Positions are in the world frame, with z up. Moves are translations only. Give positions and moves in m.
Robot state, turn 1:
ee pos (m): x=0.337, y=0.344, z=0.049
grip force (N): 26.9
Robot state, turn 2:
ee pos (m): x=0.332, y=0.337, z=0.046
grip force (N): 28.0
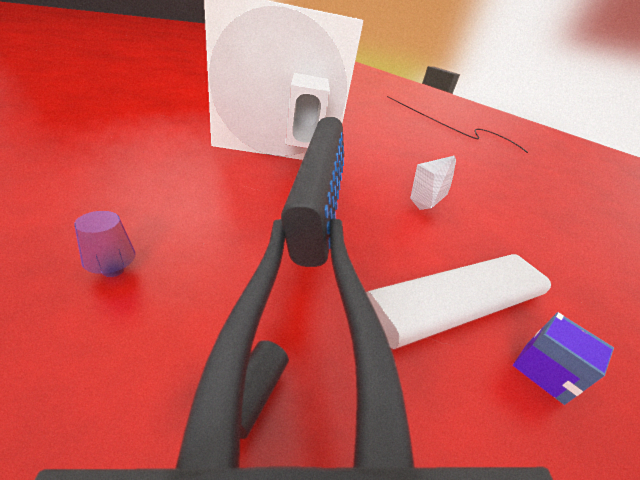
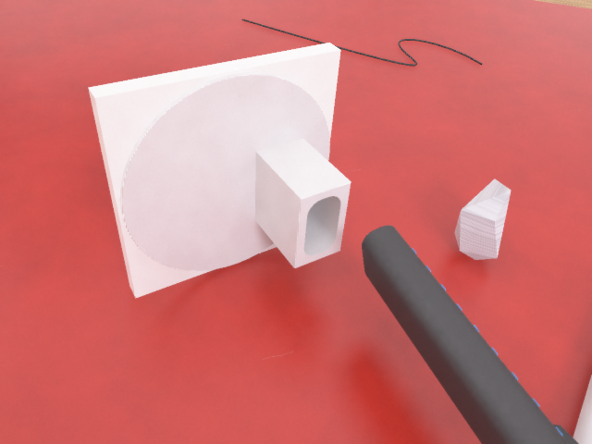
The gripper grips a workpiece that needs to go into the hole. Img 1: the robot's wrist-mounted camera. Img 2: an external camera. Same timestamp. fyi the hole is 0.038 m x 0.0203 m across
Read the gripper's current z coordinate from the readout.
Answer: 0.046

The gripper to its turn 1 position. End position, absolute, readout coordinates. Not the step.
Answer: x=0.337, y=0.344, z=0.049

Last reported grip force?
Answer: 28.0 N
